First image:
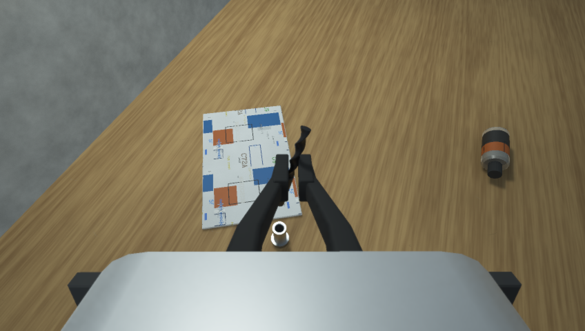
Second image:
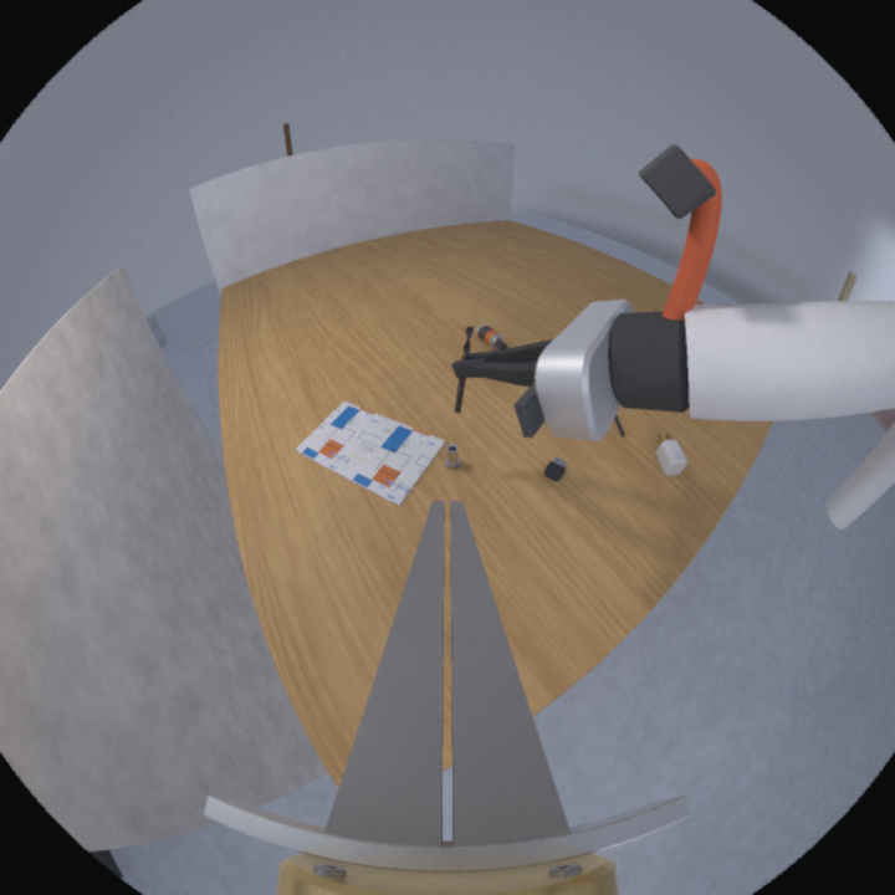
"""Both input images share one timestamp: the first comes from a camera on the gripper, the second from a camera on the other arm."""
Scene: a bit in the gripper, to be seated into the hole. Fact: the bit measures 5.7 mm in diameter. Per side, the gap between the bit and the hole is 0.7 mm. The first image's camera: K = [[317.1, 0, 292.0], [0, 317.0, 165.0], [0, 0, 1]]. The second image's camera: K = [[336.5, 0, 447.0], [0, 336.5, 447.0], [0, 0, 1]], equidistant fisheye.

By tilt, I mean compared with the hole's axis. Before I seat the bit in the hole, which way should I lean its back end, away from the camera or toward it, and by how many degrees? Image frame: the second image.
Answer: Toward the camera, by 9 degrees.

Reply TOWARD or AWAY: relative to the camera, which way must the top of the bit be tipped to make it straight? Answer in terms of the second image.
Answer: TOWARD

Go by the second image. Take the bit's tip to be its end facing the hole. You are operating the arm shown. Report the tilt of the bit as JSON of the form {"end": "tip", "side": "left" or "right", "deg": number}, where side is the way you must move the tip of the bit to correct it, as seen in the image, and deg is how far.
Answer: {"end": "tip", "side": "right", "deg": 7}

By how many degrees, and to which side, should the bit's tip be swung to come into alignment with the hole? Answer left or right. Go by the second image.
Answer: 7 degrees, right

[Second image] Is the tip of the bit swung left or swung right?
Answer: It's swung left.

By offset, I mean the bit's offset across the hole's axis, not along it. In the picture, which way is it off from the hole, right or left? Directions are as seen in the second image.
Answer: right

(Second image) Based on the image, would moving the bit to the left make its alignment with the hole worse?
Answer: No

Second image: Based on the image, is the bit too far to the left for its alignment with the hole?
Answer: No
